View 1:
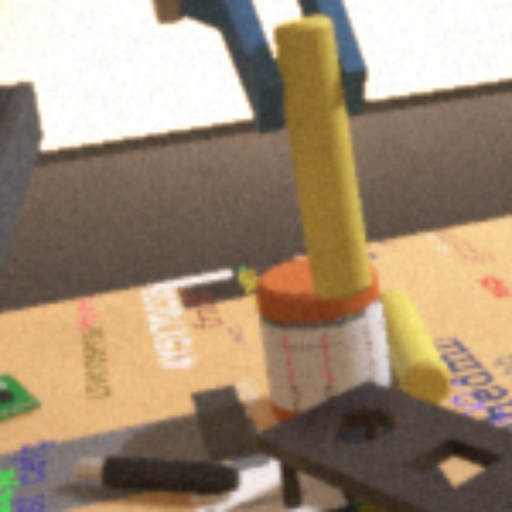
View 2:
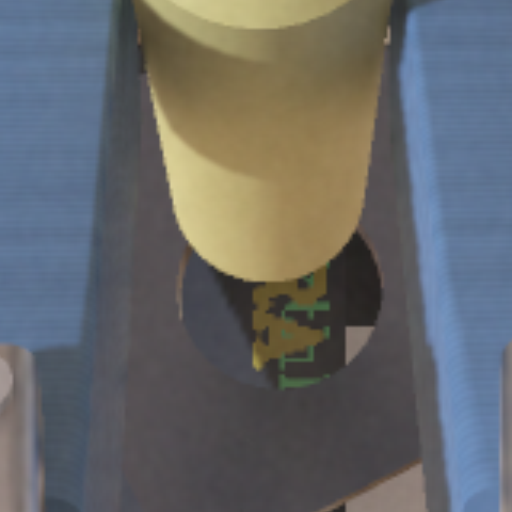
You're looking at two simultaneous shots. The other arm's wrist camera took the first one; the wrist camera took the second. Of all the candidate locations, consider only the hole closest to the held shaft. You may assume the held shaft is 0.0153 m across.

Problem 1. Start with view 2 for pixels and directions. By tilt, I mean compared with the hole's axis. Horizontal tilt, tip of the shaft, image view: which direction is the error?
Left
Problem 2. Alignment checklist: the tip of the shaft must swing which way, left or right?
right
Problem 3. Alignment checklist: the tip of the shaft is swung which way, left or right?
left
